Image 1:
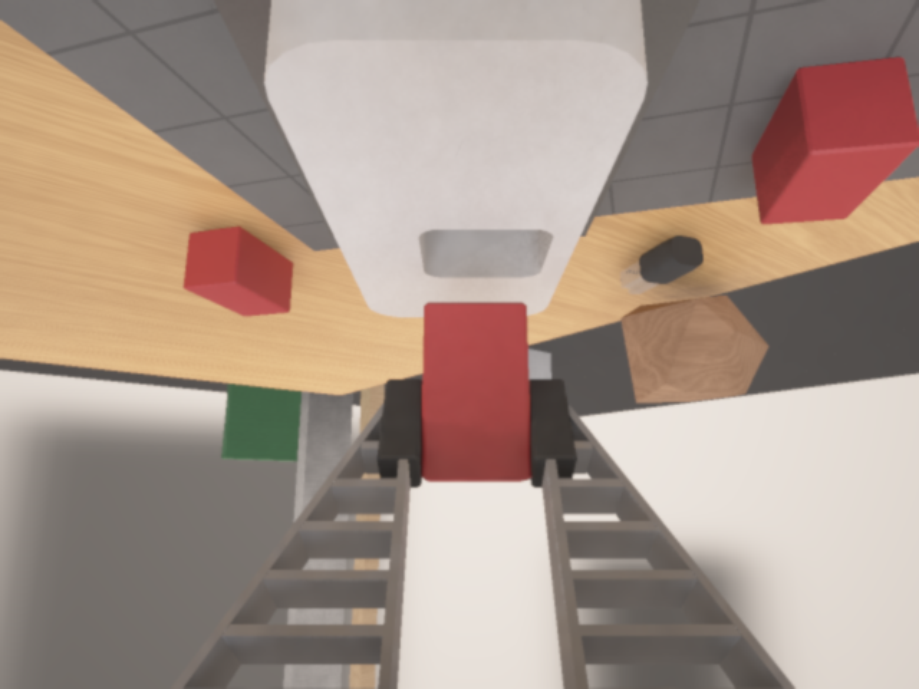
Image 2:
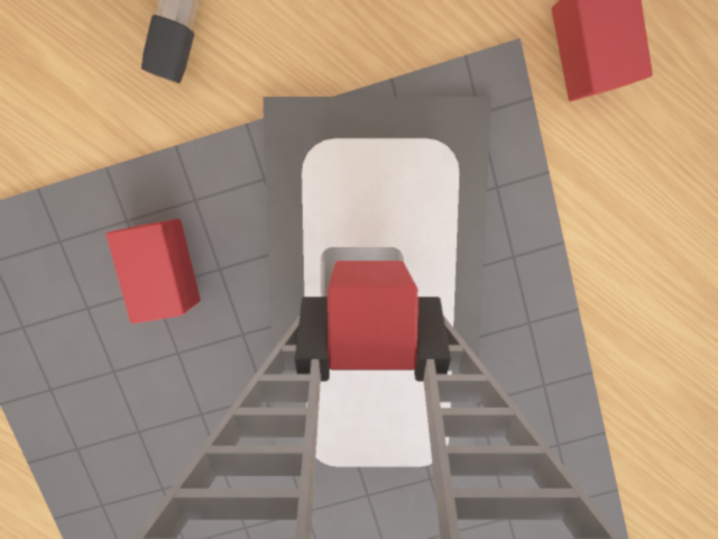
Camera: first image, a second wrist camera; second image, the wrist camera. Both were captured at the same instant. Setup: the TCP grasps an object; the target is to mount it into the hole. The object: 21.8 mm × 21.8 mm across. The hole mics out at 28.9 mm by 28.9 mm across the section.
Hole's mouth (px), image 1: (484, 255)
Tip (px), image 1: (474, 316)
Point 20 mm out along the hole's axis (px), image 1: (484, 339)
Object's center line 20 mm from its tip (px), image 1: (474, 403)
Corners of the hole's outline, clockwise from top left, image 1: (417, 229), (556, 229), (538, 277), (424, 277)
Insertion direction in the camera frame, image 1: [0.00, -0.97, 0.24]
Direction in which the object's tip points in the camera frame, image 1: [0.00, -0.97, 0.24]
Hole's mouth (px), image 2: (361, 287)
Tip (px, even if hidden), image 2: (369, 293)
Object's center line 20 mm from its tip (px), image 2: (371, 310)
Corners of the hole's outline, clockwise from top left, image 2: (319, 246), (404, 246), (402, 327), (321, 327)
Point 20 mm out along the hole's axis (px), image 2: (362, 302)
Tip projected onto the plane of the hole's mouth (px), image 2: (368, 284)
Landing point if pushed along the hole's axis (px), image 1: (473, 258)

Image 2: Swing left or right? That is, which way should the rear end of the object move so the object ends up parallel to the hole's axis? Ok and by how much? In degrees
0°

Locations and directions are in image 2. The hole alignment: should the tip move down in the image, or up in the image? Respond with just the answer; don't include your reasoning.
Down

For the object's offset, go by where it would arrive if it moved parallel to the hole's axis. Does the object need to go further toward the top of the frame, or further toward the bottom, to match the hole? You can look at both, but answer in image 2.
Further toward the bottom
